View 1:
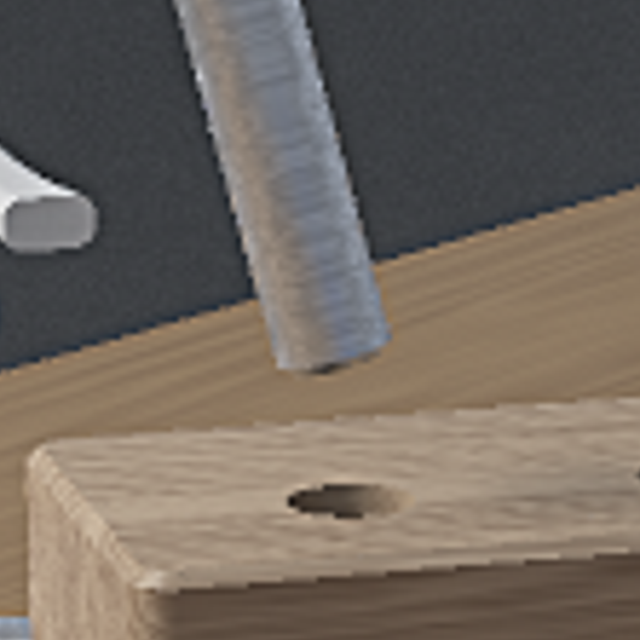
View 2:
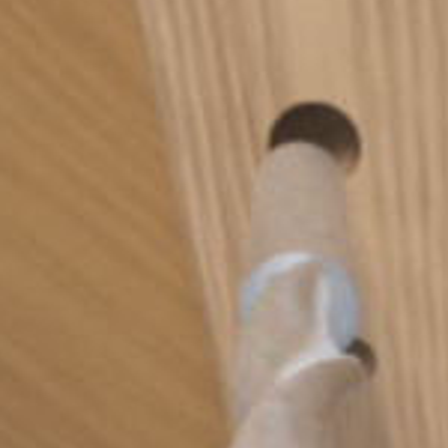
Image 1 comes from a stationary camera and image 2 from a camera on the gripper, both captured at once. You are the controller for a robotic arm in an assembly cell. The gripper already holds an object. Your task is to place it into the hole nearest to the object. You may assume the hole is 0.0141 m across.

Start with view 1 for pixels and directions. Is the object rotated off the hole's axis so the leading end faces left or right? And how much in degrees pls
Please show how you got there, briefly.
Leading end at (337, 363)
30 mm back along its center line: (264, 98)
If it were straight, that would be at (335, 93)
The difference has a component of 71.2 px left
At about 9.46 px/mm, that's 71.2 / 9.46 = 7.5 mm
Its rear end leans asin(7.5 / 30) = 14° that way, so its leading end points right
=> Right, 14°

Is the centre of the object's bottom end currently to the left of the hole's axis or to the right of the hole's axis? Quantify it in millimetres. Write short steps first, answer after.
Leading end at (337, 363), hole at (351, 500)
Gap along the axis ≈ 15.8 mm
Pushed straight in, it lands at (339, 503)
Its miss has a component of 12.1 px left
Scale that way ≈ 9.26 px/mm
Offset = 12.1 / 9.26 = 1.3 mm
=> Left, 1.3 mm

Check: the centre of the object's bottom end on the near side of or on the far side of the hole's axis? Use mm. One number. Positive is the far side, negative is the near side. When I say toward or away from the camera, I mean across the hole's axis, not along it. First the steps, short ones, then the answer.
View 1: leading end at (337, 363), hole at (351, 500)
View 2: leading end at (299, 187), hole at (314, 146)
Let g be the gap along the axis, d the offset away from view 1's camera, and s the offset to the right in view 1
s ≈ -1.3 mm
In view 1 it looks 15.0 mm out along the axis: 0.96 g + 0.27 d = 15.0
In view 2 it looks -1.0 mm across the axis (right is positive): 1.0 d + 0.08 s = -1.0
Solving: g = 15.9 mm, d = -0.9 mm
=> -0.9

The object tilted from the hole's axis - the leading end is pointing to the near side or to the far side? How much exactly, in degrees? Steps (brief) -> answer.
If it were straight, the object would be seen about 76° from end-on
It's seen about 80° from end-on
Its rear end leans 80 - 76 = 4° to the far side, so its leading end points to the near side
=> Near side, 4°
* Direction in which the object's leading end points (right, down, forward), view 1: [0.22, 0.95, 0.23]
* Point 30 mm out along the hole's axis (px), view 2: (295, 246)
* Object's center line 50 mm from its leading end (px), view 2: (299, 290)
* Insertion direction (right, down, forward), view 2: [0.09, -0.67, 0.73]
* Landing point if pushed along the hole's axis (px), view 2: (309, 137)
